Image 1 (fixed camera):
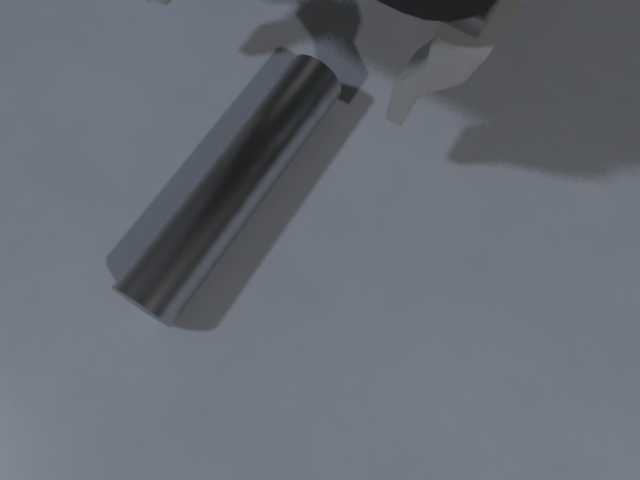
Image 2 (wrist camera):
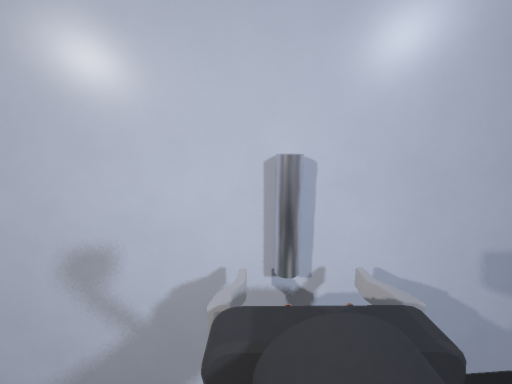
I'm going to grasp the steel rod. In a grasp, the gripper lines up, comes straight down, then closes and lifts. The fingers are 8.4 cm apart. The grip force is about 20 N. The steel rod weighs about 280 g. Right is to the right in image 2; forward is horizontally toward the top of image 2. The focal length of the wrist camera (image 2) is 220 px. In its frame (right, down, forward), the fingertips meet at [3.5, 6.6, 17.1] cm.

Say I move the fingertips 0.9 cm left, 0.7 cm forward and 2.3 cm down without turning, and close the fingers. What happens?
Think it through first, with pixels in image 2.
Open fingertips: [237, 254] and [334, 253]
Their height above the table: 0.7 cm
Way in: clear.
The fingers overlap it by 1.4 cm from their tips.
Width at the pads: 2.0 cm
Once gripped, the pads press on it head-on.
Weight: about 280 g
Center of mass: [288, 216], 3.6 cm horizontally from the middle of where it's gripped
The pads can hold that.
Answer: It's held firmly, and lifts cleanly.
